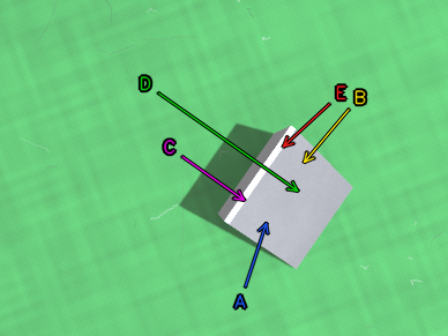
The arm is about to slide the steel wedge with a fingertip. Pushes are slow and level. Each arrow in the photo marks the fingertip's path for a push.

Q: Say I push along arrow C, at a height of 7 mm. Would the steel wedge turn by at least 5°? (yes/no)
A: yes
